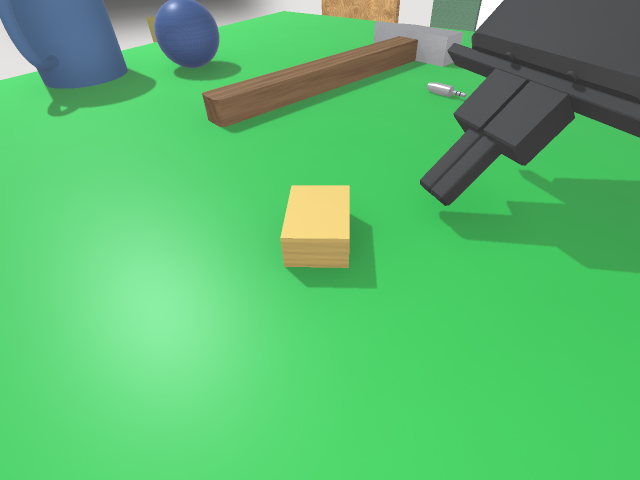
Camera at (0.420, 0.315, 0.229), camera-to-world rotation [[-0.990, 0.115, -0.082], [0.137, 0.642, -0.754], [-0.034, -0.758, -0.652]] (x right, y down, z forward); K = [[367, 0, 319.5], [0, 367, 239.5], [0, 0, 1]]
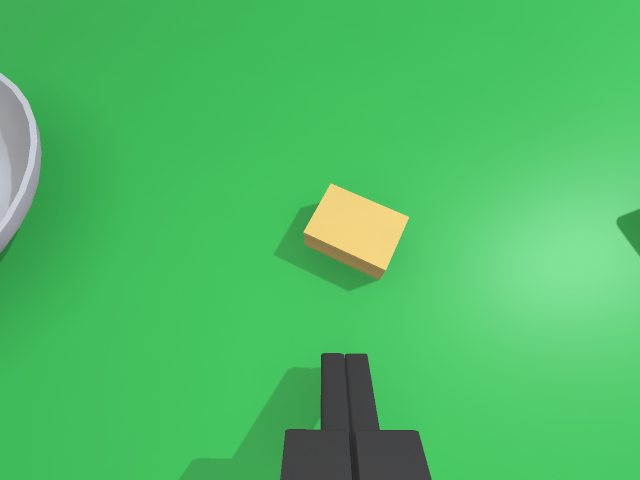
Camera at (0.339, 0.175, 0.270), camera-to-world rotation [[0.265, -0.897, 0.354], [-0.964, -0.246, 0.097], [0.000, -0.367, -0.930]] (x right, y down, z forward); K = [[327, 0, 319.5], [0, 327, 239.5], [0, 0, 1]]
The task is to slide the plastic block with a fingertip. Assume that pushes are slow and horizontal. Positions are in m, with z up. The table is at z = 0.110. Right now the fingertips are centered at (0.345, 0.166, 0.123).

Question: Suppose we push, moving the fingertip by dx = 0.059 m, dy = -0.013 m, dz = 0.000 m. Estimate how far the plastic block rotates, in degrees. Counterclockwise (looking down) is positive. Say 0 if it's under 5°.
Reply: 34
